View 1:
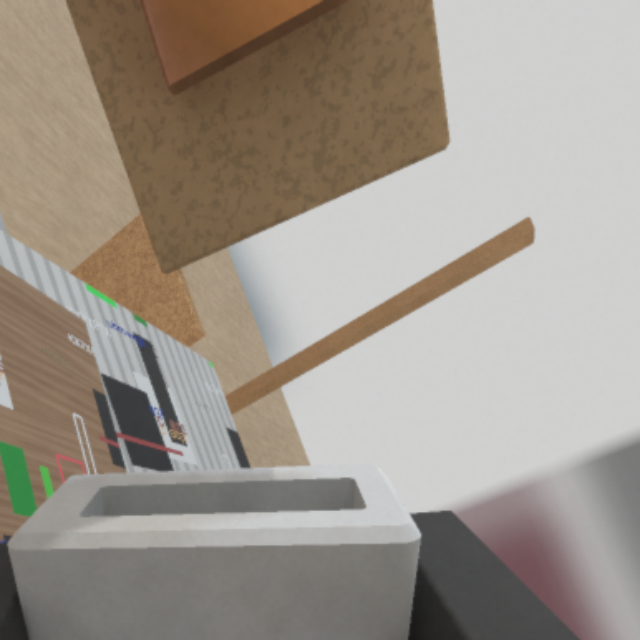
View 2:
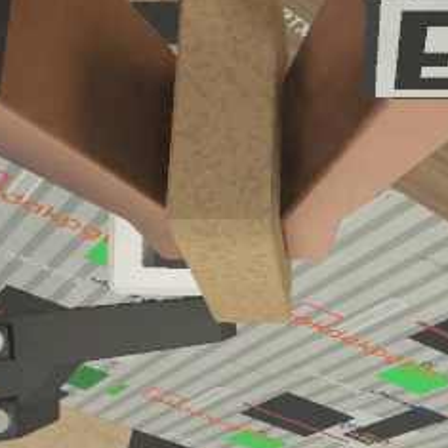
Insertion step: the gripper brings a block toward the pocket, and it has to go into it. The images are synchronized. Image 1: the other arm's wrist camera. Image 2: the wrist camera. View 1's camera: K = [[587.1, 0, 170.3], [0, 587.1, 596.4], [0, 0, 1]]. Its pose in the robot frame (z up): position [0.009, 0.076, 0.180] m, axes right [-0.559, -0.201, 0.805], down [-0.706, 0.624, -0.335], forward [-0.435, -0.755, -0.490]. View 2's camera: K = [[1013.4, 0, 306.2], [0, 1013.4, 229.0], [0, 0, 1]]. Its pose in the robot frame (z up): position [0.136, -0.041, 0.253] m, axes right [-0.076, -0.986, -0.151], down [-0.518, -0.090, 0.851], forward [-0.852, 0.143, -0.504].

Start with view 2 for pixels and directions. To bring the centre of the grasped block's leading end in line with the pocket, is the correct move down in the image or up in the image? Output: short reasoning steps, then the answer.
Leading end at [256, 218], pocket at [176, 176]
Gap along the axis ≈ 30.5 mm
Pushed straight in, it lands at [258, 227]
Its miss has a component of 51.4 px down in the image
Scale that way ≈ 5.36 px/mm
Offset = 51.4 / 5.36 = 9.6 mm
Answer: Up

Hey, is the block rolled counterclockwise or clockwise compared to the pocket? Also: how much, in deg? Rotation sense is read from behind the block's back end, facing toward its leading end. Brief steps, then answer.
Across its leading end, its midline runs from [223, 218] to [290, 218]
Matched to the pocket, that would run from [223, 218] to [290, 218]
So it's rolled about 0°
Answer: 0°

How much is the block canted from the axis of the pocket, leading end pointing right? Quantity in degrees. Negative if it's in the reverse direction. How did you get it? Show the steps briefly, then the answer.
Leading end at [256, 218]
30 mm back along its center line: [237, 139]
If it were straight, that would be at [254, 205]
The difference has a component of 17.6 px left
At about 7.86 px/mm, that's 17.6 / 7.86 = 2.2 mm
Its back end leans asin(2.2 / 30) = 4° that way, so its leading end points right
Answer: 4

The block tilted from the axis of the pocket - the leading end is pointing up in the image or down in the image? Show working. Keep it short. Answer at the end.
Leading end at [256, 218]
30 mm back along its center line: [237, 139]
If it were straight, that would be at [254, 205]
The difference has a component of 66.7 px up in the image
At about 7.82 px/mm, that's 66.7 / 7.82 = 8.5 mm
Its back end leans asin(8.5 / 30) = 16° that way, so its leading end points down in the image
Answer: Down
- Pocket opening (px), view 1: [220, 496]
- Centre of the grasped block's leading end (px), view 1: [294, 216]
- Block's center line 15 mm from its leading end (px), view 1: [257, 66]
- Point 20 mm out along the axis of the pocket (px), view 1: [212, 324]
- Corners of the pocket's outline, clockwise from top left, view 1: [101, 486], [354, 477], [367, 509], [77, 517]
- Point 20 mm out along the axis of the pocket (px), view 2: [166, 164]
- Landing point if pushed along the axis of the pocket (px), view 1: [290, 460]

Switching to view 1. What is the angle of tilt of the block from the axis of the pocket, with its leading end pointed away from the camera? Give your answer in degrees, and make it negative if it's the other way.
5
